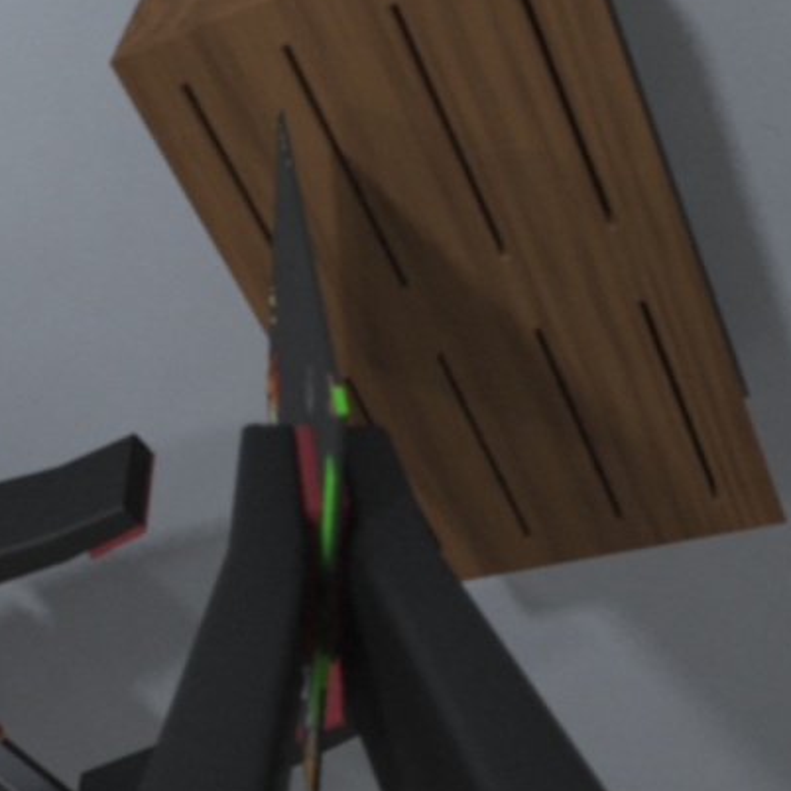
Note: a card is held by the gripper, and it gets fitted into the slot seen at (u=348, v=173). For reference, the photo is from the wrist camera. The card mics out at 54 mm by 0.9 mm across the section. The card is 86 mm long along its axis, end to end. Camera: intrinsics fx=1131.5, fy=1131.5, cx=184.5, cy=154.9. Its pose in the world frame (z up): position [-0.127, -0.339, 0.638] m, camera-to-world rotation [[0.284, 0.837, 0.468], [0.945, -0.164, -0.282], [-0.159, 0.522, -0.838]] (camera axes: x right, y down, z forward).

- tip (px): [274, 256]
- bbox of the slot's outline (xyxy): [284, 51, 405, 283]
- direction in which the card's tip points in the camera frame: [0.01, -0.37, 0.93]
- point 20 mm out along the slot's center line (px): [343, 238]
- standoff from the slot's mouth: 16.0 mm
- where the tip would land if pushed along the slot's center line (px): [282, 204]
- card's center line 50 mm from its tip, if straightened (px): [240, 476]
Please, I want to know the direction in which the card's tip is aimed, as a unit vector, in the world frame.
[0.13, -0.19, -0.97]
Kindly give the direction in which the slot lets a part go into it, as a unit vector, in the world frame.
[0.00, 0.00, -1.00]
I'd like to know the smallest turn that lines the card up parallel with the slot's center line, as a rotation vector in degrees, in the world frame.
[11, 7, 0]
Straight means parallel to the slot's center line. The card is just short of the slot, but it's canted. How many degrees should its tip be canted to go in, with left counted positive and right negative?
-8°
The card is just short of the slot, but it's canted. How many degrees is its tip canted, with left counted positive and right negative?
+8°
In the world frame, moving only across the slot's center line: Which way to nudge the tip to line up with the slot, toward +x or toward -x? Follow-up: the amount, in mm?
-x, 4.4 mm
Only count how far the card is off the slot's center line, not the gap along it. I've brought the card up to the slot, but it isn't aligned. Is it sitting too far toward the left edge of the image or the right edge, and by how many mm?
The left edge, 11.1 mm
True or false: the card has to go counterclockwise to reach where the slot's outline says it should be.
True.
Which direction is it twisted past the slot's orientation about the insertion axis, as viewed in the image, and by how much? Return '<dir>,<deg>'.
clockwise,27
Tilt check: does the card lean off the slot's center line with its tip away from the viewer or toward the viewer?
away
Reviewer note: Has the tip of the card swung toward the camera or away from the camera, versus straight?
The tip has swung 11° away from the camera.
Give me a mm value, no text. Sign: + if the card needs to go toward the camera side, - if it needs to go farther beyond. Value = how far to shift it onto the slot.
8.4
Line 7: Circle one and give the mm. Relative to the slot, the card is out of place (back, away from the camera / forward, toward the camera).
Back, away from the camera, 8.4 mm
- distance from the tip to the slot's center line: 14.0 mm
